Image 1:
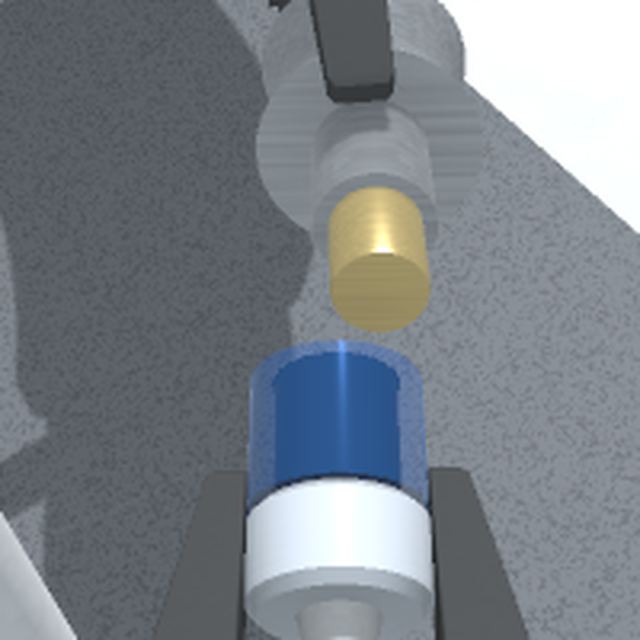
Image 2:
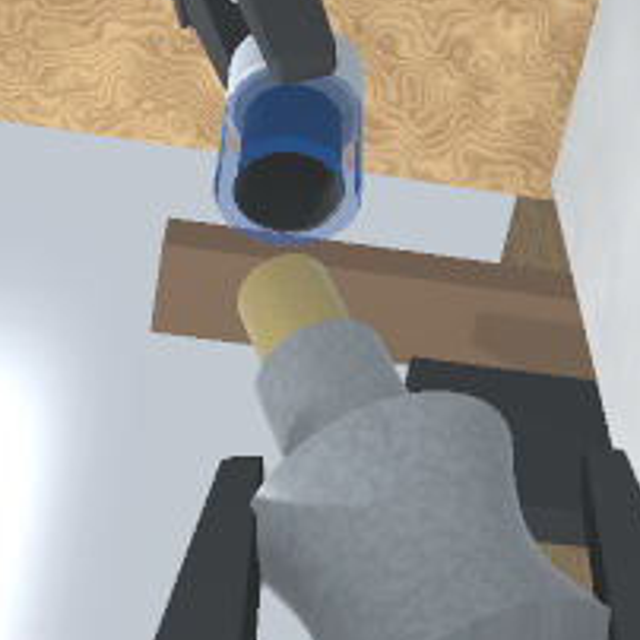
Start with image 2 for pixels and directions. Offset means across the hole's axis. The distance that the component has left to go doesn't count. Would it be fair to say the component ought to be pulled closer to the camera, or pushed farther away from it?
pulled

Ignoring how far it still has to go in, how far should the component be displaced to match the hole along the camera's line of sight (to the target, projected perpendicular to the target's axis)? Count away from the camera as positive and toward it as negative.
-4.9 mm

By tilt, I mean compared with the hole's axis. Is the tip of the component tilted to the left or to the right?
The tip is tilted to the left.

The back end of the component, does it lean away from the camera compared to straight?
No

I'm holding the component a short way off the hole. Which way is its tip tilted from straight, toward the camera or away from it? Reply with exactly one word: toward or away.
away
